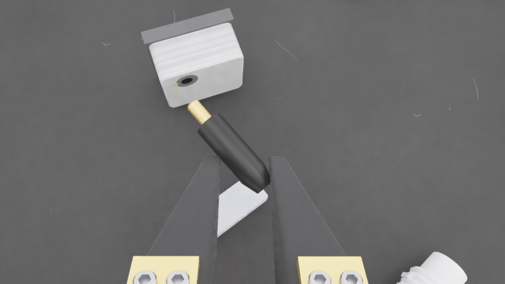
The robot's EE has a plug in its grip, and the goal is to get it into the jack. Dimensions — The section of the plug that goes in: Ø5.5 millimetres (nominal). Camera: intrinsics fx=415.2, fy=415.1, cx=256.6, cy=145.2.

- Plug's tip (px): (191, 103)
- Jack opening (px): (187, 80)
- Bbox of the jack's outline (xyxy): [181, 77, 192, 83]
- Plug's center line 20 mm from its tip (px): (223, 139)
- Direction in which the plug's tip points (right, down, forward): [-0.66, -0.74, 0.14]
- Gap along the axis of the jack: 24 mm
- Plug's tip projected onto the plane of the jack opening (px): (174, 53)
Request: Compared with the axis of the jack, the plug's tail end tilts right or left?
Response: Right
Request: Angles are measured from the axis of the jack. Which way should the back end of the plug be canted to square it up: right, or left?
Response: It should be canted left.
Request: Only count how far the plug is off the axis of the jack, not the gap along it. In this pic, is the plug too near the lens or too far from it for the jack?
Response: Too near
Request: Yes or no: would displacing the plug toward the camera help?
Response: No
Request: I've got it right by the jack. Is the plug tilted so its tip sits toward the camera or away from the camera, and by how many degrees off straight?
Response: Tip toward the camera, 3°
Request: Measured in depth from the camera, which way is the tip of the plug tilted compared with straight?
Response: Toward the camera
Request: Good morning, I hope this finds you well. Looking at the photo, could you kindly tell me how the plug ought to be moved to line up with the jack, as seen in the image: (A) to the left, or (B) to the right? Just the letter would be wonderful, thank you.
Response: B
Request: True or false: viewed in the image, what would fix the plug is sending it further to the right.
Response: True
